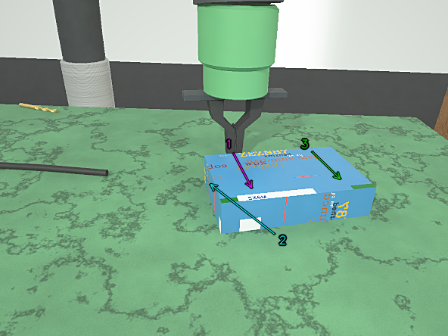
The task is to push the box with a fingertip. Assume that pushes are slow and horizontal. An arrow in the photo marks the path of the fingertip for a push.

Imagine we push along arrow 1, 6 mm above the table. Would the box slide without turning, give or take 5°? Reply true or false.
false

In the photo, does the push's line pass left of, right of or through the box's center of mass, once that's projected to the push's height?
Left of it

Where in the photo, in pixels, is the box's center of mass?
(283, 184)

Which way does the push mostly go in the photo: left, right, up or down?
down
